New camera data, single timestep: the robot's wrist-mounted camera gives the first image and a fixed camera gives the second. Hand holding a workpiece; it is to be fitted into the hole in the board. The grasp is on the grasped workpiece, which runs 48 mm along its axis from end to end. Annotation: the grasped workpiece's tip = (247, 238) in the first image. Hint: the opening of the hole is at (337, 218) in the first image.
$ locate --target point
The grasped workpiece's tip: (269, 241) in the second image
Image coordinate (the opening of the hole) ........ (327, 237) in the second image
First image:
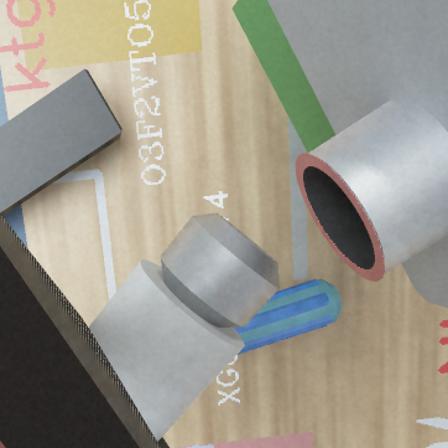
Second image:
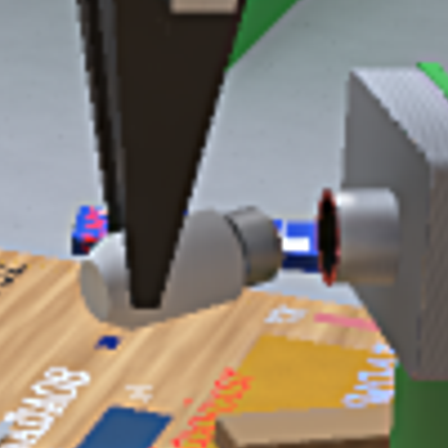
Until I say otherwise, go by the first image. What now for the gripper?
Swing the workpiece's back end 18 degrees toward the top of the picture and 12 degrees nearer to the camera, pivoting on its tip. Move the workpiece 5 mm toward the bottom of the picture and 2 mm nearer to the camera. Then push it straight in.
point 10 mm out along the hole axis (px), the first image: (282, 253)
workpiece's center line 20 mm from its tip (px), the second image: (198, 261)
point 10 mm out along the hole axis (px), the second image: (287, 237)
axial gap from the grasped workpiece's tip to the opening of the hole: 13 mm
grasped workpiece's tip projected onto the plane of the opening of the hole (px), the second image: (322, 240)
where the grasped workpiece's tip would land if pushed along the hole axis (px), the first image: (317, 193)
